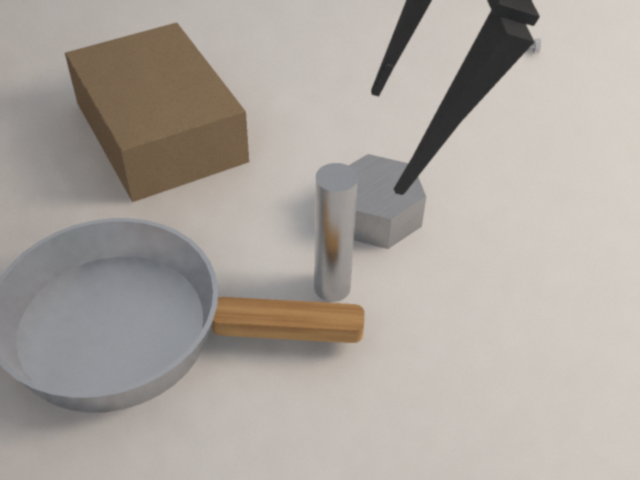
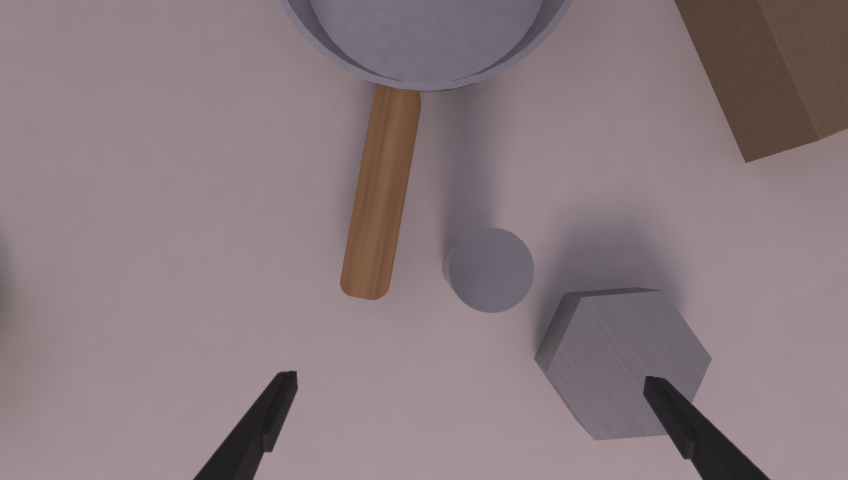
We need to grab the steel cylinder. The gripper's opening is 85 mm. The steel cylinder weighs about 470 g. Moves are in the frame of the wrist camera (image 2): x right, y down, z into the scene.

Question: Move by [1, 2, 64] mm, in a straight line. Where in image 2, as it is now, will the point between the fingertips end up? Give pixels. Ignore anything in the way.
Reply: [457, 343]

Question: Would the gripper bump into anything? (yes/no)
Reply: no
